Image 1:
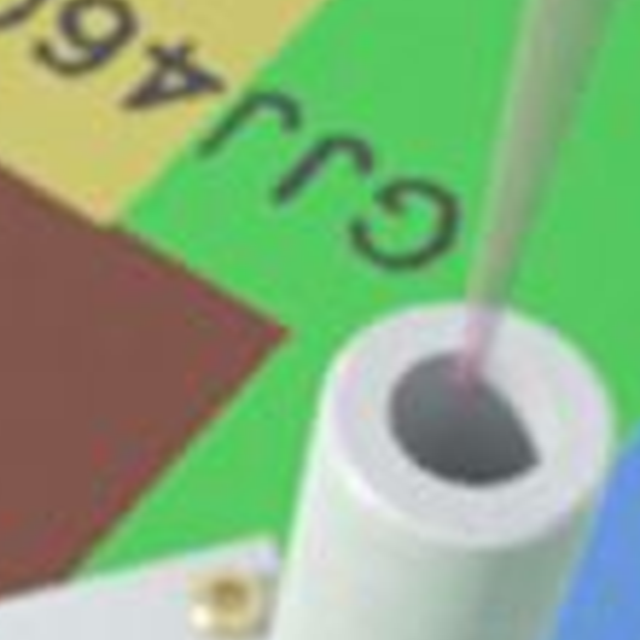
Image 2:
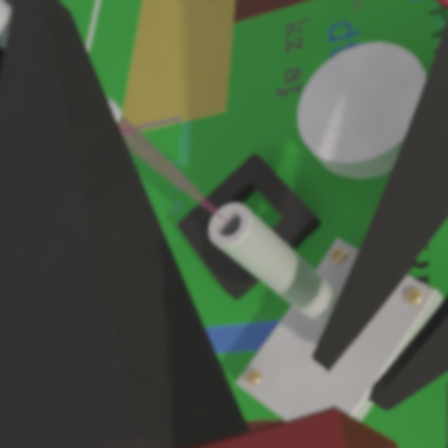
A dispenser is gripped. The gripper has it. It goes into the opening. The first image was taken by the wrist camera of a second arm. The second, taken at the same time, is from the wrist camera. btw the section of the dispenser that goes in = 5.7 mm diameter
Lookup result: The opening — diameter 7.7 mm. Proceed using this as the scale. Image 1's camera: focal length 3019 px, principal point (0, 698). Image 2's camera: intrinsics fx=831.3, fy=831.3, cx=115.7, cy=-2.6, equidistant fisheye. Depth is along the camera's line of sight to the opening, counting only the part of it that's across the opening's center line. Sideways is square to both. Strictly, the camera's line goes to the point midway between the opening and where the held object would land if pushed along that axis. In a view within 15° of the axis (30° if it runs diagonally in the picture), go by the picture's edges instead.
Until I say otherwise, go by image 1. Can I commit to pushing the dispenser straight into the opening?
Yes. It's lined up and straight, so slide it straight in.
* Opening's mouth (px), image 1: (470, 417)
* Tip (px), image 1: (466, 377)
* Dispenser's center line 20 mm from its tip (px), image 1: (554, 66)
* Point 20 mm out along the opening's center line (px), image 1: (556, 122)
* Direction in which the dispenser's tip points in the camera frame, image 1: [-0.03, 0.50, 0.86]
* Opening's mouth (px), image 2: (229, 224)
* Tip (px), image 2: (225, 220)
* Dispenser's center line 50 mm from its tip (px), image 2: (122, 130)
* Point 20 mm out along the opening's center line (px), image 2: (193, 192)
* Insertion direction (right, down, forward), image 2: [0.56, 0.60, 0.57]
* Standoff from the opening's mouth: 3 mm
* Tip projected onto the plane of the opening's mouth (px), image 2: (231, 225)
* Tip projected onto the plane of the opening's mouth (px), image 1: (454, 422)
